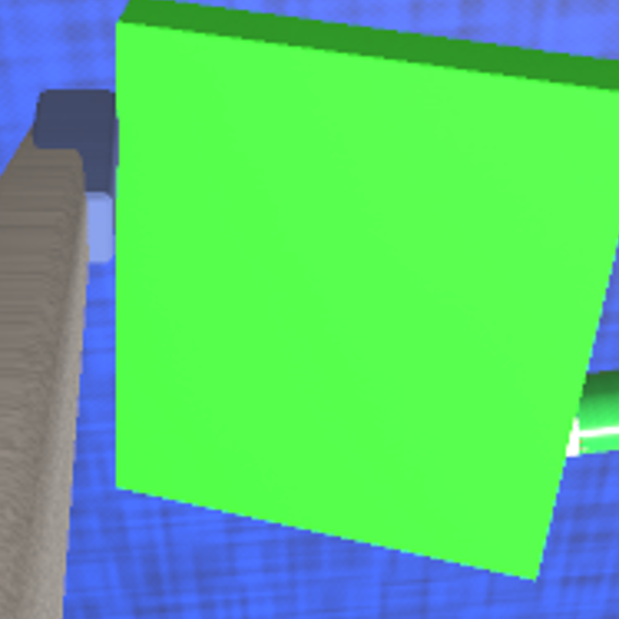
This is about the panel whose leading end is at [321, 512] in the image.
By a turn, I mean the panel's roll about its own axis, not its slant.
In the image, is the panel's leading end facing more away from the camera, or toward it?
Away

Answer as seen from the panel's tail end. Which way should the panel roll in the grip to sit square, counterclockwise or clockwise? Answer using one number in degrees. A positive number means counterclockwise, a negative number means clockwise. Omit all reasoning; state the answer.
14.3
